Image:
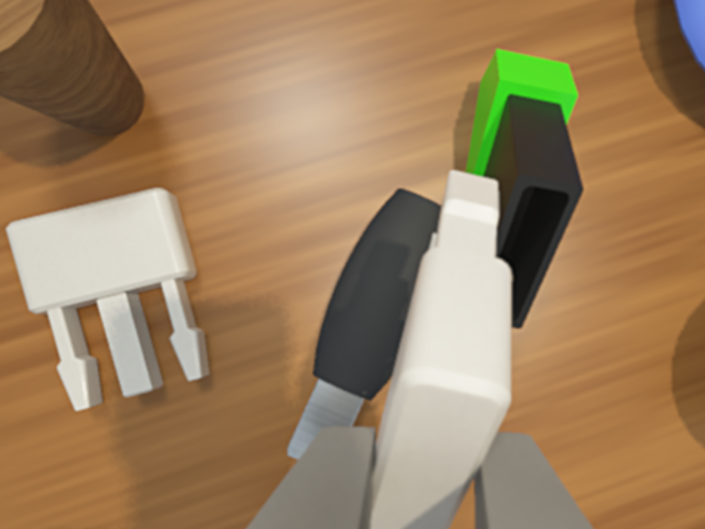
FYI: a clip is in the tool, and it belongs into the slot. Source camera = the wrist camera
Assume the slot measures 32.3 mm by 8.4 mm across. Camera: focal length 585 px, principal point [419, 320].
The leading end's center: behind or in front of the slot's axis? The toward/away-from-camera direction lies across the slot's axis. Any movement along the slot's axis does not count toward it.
In front

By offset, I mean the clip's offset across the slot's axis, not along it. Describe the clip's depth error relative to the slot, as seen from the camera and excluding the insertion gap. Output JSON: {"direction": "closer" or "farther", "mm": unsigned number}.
{"direction": "closer", "mm": 13}

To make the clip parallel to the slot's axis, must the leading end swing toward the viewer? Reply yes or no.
Yes

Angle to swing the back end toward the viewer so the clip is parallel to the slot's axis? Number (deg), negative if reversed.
-3

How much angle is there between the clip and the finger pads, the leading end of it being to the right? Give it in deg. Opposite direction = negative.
5

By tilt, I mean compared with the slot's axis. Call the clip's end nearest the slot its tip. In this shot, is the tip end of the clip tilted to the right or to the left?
It's tilted to the right.

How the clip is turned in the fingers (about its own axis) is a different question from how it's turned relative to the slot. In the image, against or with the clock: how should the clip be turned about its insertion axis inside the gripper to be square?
against the clock
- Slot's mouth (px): [520, 260]
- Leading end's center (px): [451, 252]
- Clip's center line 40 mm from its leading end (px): [423, 463]
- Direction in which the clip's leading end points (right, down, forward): [0.12, -0.67, 0.73]
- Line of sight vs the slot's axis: 40°
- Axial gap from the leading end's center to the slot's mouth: 12 mm
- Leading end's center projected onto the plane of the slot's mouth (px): [452, 208]
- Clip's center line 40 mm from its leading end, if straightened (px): [448, 475]
